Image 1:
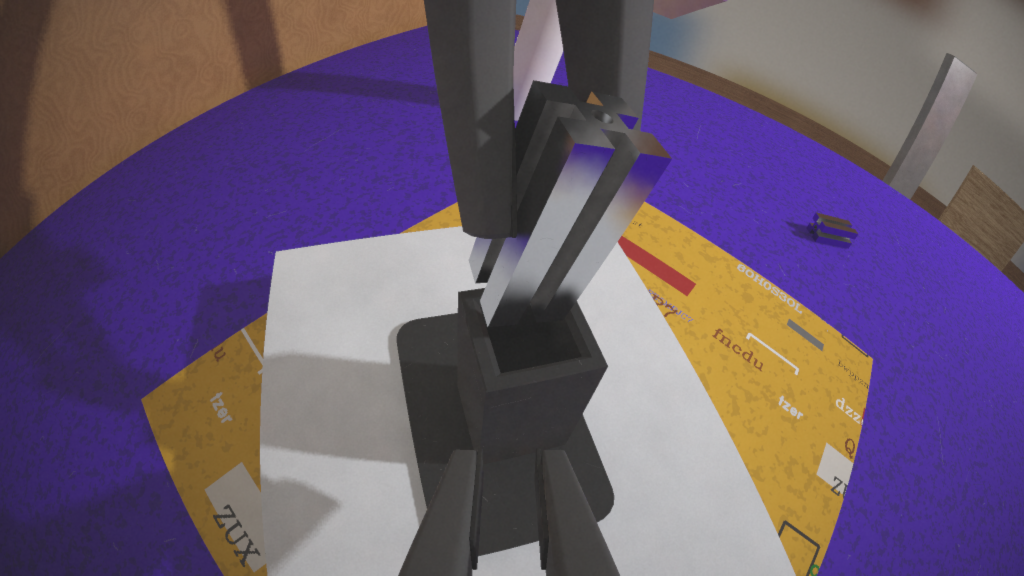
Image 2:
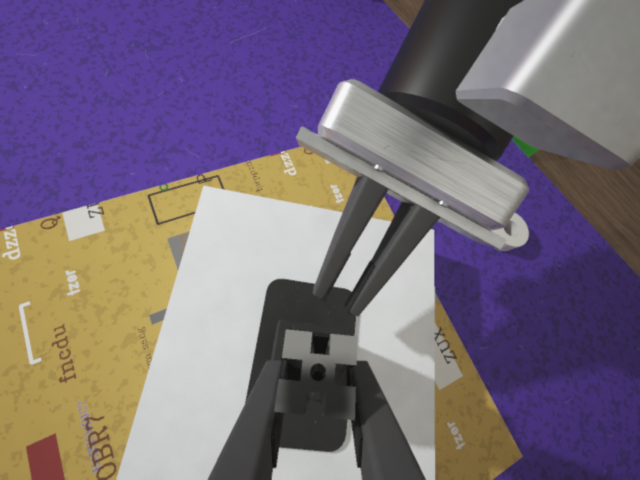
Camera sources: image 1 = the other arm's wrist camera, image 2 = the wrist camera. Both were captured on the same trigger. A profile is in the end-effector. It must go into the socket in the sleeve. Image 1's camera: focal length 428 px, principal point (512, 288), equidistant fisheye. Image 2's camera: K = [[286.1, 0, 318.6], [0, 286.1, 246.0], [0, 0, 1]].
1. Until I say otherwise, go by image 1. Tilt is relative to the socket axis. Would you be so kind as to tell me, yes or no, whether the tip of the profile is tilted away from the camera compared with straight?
Yes
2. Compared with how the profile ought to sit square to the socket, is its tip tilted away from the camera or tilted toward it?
Away from the camera
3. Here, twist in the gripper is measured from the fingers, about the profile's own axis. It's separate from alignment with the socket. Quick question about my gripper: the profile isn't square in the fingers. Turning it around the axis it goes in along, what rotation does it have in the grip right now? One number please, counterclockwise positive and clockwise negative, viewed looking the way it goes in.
-5°
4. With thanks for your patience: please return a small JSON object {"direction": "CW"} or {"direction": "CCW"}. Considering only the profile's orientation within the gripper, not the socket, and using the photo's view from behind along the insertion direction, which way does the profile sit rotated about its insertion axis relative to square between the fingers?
{"direction": "CW"}
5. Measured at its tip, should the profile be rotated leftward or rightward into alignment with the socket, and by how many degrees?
Rightward, 12°
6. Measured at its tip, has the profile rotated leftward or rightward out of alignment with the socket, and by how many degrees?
Leftward, 12°
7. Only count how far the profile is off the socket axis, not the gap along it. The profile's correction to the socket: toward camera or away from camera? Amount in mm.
Toward camera, 3.5 mm.
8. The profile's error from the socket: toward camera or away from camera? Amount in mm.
Away from camera, 3.5 mm.
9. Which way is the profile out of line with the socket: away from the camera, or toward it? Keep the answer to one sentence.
It is out of line away from the camera.
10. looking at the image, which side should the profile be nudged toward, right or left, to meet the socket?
right
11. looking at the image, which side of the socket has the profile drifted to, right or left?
left
